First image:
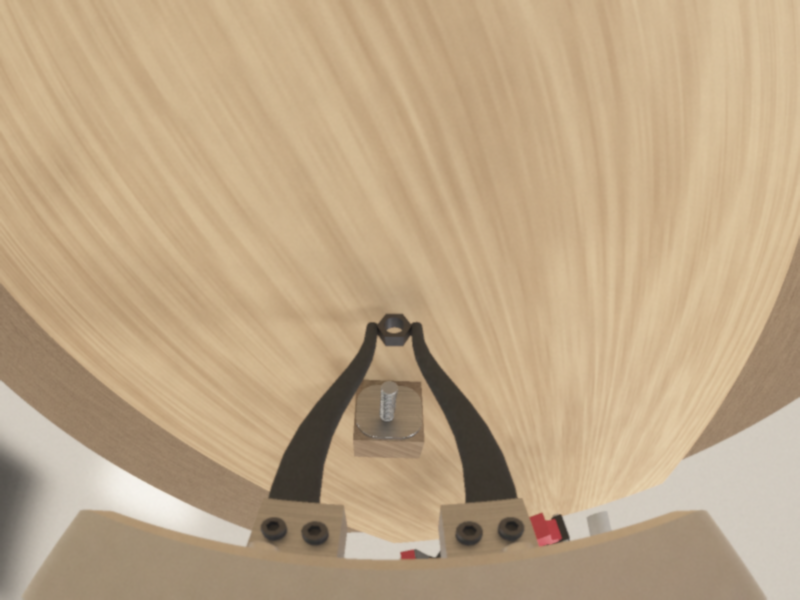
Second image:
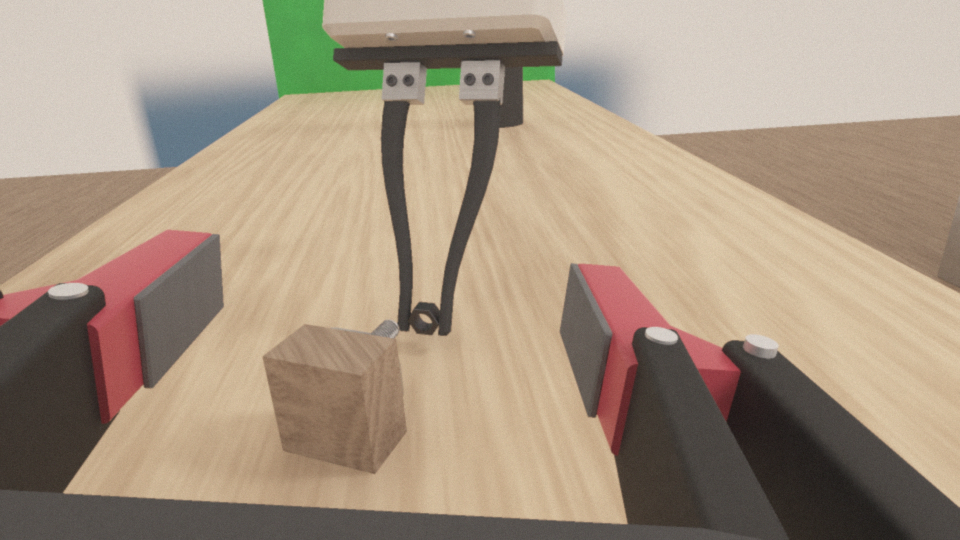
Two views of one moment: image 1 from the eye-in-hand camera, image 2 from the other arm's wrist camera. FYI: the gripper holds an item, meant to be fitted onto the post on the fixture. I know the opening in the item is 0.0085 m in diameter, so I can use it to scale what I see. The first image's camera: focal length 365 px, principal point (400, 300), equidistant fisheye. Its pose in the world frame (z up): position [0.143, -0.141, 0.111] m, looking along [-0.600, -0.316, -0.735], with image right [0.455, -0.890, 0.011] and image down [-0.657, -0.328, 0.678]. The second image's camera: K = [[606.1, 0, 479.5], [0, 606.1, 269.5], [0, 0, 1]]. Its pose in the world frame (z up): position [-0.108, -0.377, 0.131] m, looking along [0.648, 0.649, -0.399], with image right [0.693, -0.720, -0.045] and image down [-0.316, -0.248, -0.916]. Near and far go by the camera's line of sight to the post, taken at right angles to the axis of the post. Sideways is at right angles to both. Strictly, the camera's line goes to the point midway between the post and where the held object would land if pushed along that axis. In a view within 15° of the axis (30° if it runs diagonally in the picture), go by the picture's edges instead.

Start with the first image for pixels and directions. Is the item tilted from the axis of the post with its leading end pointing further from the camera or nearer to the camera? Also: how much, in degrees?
Further, 3.1°
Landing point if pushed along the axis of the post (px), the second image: (395, 351)
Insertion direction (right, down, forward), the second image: [-0.36, 0.39, -0.85]
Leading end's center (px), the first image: (394, 335)
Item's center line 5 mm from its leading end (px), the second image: (426, 316)
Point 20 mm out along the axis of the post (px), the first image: (392, 361)
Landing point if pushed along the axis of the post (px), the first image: (391, 369)
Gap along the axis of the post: 25.0 mm
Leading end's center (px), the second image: (422, 322)
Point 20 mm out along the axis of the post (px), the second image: (413, 305)
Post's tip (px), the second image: (390, 327)
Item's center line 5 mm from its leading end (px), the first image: (394, 327)
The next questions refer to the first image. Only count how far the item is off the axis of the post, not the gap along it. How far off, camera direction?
10.7 mm too far from the camera.
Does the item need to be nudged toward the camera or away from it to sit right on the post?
Toward it
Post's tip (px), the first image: (389, 387)
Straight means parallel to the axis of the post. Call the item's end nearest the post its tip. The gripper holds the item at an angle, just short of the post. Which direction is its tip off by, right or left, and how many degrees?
Right, 3.9 degrees
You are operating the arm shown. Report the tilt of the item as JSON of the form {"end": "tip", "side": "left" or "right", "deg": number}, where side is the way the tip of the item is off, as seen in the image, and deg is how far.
{"end": "tip", "side": "right", "deg": 3.9}
